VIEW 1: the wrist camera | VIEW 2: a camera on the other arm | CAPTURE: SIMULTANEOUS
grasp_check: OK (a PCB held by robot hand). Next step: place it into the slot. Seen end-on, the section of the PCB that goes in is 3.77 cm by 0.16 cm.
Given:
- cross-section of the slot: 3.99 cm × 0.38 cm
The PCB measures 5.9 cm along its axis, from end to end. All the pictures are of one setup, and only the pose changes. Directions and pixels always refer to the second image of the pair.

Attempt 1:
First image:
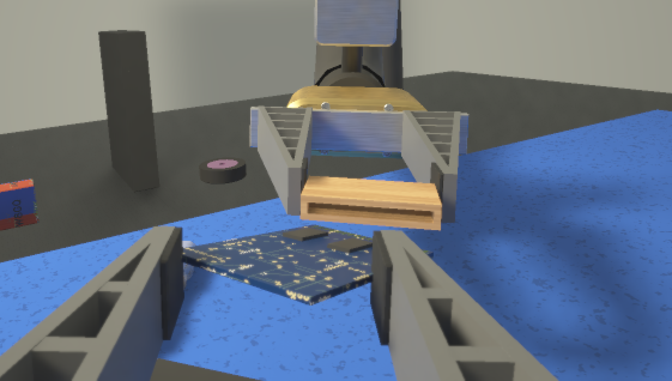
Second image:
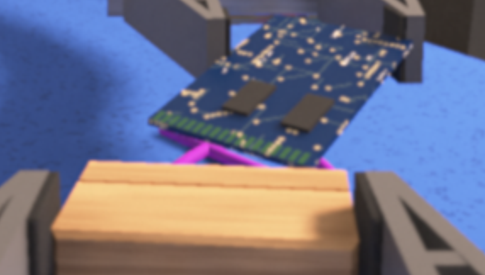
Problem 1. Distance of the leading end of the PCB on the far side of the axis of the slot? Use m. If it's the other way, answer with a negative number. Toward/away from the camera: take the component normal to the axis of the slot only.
0.0009
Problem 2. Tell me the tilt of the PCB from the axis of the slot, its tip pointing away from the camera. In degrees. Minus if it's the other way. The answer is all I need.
17
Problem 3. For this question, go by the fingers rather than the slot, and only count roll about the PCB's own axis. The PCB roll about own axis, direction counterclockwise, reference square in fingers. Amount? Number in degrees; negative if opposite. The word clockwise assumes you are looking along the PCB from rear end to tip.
-6
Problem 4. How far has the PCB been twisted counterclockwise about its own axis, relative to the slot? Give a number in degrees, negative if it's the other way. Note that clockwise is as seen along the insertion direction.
0
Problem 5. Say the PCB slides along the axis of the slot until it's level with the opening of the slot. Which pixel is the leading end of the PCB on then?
(213, 192)

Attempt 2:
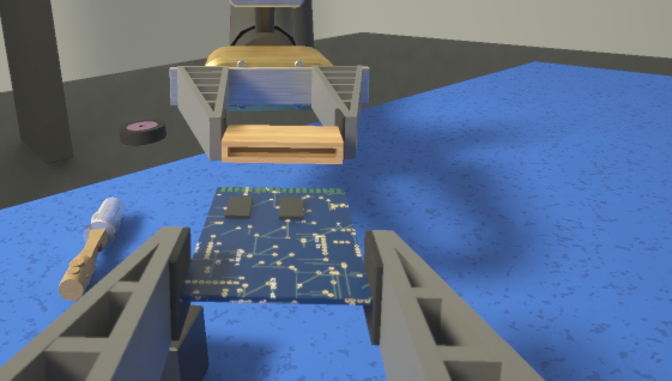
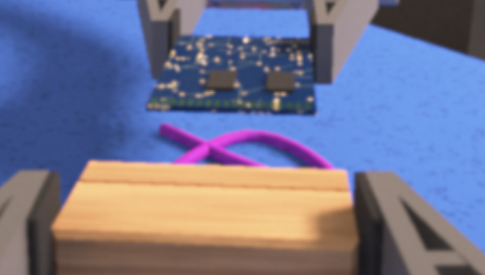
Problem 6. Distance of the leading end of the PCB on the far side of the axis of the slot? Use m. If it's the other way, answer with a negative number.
0.0000
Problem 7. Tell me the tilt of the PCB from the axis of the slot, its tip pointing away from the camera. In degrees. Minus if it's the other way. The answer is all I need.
0
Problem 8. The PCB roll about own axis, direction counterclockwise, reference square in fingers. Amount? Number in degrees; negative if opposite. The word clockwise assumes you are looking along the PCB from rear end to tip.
0
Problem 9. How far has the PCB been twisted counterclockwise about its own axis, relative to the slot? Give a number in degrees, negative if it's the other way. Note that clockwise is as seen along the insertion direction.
0
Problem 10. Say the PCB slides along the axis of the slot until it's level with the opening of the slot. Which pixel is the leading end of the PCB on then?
(216, 188)

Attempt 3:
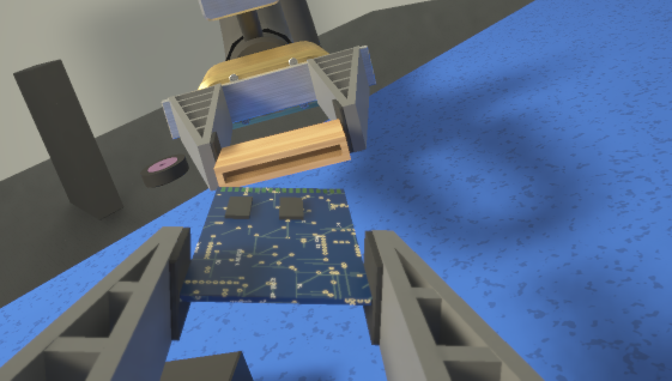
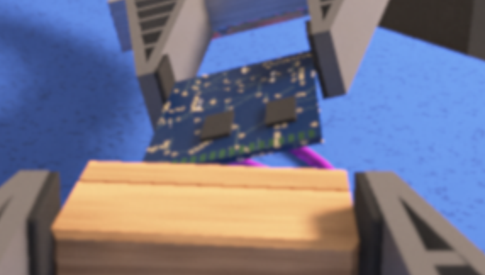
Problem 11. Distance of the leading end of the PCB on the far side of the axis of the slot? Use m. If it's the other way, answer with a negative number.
0.0022
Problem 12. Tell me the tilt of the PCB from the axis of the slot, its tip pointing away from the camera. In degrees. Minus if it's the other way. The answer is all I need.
0
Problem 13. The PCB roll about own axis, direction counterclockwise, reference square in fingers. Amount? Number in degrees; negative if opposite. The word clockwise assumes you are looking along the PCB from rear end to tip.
0
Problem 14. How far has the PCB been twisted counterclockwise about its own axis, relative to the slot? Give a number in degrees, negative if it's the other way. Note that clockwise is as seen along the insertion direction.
-15
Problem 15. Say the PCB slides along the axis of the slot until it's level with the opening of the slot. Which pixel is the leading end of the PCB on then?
(221, 201)
